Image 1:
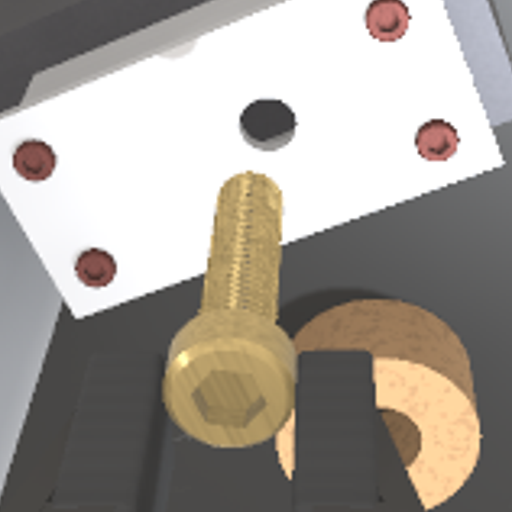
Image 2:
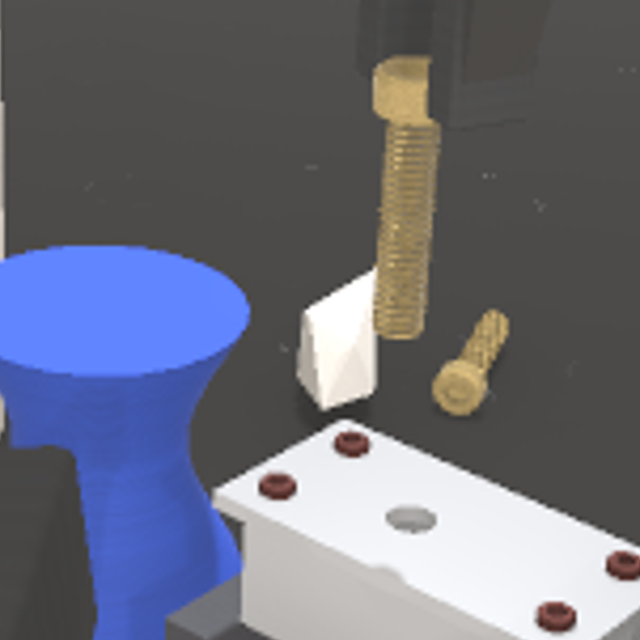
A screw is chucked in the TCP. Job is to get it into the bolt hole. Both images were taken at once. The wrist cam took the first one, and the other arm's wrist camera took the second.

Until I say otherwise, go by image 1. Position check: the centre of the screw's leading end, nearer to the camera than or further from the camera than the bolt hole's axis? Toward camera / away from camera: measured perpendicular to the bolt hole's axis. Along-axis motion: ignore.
nearer
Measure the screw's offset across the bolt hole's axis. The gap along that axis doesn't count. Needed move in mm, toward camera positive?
-4.3 mm
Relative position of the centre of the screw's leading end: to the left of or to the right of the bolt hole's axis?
left
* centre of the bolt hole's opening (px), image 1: x=267, y=124
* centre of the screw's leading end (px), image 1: x=250, y=200
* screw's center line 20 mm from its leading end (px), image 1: x=237, y=318
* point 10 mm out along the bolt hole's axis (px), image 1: x=264, y=165
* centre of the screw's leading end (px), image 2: x=397, y=328
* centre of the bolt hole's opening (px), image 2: x=411, y=519
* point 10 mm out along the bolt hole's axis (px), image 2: x=417, y=446
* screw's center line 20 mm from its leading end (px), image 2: x=410, y=163
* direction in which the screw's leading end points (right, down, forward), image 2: [-0.07, 0.88, 0.47]
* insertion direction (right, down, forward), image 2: [-0.07, 0.88, 0.47]
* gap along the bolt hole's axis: 0.0266 m
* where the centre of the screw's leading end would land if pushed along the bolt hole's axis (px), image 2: x=381, y=528
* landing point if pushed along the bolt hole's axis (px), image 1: x=262, y=85
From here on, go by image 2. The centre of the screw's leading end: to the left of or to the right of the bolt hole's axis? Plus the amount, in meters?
left, 0.0035 m
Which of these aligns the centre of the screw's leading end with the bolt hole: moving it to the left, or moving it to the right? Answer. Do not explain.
right
